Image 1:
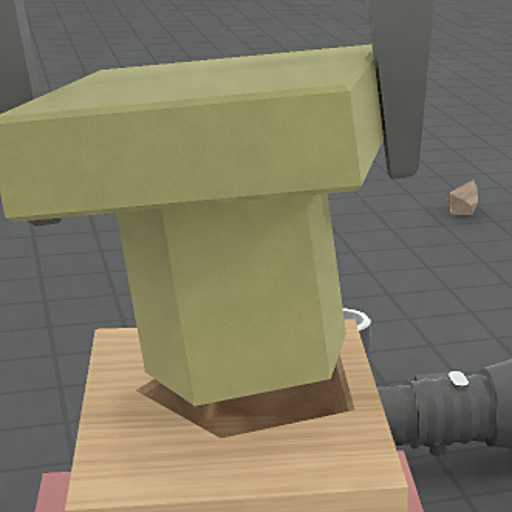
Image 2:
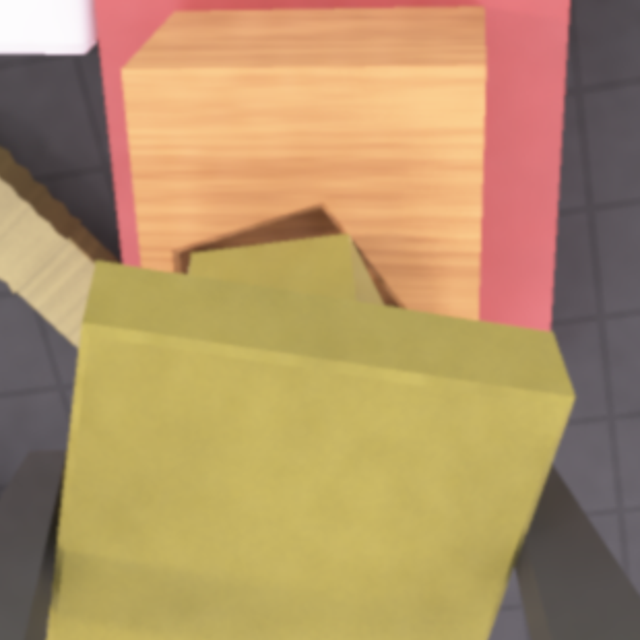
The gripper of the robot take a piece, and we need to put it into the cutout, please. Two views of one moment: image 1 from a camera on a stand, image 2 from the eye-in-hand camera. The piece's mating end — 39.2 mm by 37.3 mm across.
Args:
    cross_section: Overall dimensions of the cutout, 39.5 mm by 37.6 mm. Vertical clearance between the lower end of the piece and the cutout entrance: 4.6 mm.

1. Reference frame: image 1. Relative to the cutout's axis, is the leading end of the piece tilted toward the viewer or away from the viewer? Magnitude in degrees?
toward, 5°
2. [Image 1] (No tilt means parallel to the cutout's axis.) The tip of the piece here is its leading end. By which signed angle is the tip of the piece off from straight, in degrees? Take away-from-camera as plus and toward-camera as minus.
-5°
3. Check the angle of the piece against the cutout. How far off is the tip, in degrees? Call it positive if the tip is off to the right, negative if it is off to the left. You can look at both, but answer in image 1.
+8°
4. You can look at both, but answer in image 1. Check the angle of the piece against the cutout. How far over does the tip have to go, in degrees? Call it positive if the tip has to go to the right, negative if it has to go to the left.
-8°
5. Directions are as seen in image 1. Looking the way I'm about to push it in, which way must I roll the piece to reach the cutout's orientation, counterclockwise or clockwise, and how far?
Counterclockwise, 13°.
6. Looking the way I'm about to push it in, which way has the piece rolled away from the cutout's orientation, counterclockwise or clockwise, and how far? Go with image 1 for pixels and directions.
Clockwise, 13°.
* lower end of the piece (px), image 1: [251, 362]
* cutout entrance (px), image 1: [254, 384]
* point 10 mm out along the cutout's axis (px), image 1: [253, 336]
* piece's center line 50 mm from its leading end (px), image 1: [211, 103]
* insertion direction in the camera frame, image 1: [-0.05, 0.94, 0.33]
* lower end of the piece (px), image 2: [284, 337]
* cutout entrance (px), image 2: [285, 325]
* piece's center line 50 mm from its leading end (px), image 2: [288, 533]
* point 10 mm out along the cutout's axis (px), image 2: [277, 351]
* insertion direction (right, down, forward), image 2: [0.12, -0.48, 0.87]
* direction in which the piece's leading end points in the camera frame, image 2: [-0.01, -0.57, 0.82]
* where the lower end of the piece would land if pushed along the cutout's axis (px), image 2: [287, 325]
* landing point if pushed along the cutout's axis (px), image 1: [252, 384]
